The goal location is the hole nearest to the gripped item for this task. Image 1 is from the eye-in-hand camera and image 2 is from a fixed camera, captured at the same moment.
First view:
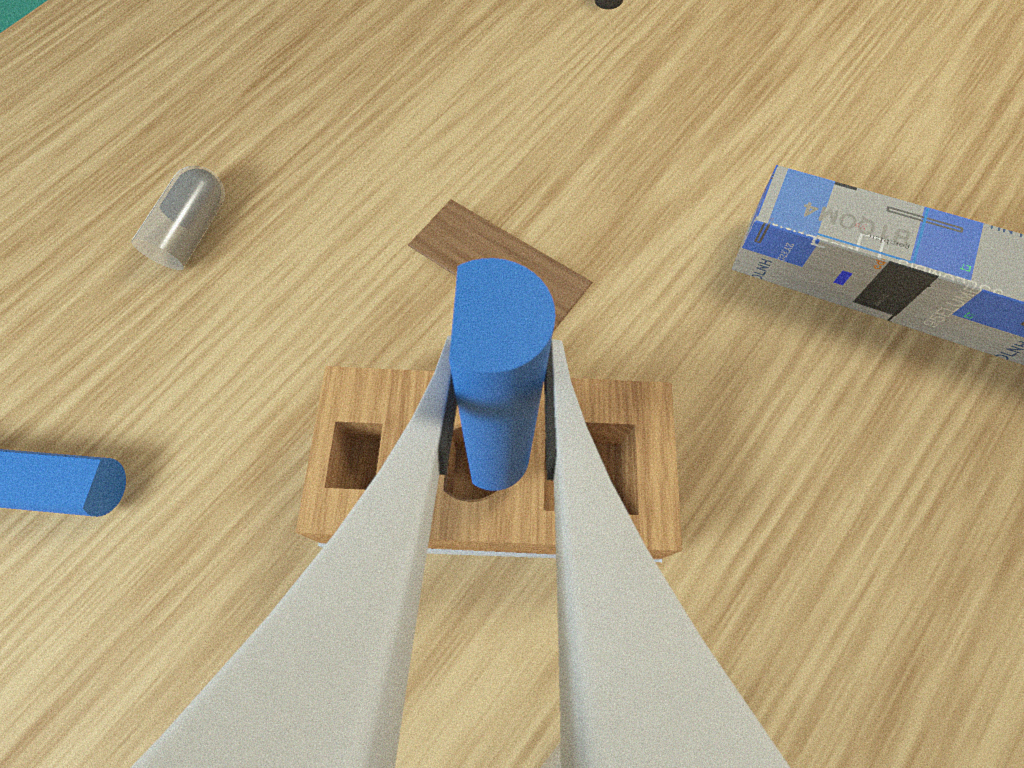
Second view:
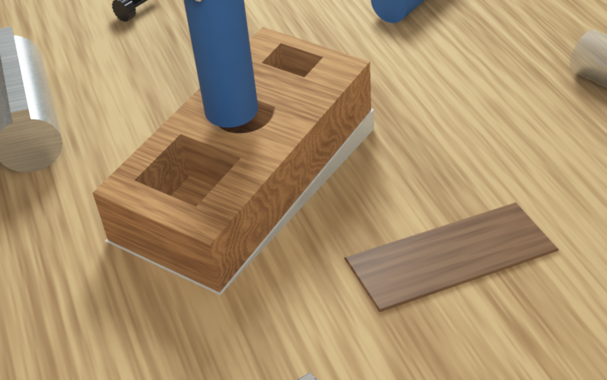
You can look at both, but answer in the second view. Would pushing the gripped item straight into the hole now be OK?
Not yet. Move the gripped item 5.0 mm to the right and 6.1 mm away from the viewer. Then guide it straight in.
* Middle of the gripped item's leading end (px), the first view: (494, 456)
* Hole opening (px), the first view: (472, 460)
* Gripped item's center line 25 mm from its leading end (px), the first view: (493, 434)
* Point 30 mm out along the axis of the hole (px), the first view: (468, 436)
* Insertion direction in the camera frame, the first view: [-0.02, 0.38, 0.93]
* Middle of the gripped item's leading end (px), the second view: (231, 109)
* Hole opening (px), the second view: (243, 111)
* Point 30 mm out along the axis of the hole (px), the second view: (235, 59)
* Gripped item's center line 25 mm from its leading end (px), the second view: (224, 65)
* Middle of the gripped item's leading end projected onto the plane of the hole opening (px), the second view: (233, 121)
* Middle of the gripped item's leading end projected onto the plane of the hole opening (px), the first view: (494, 461)
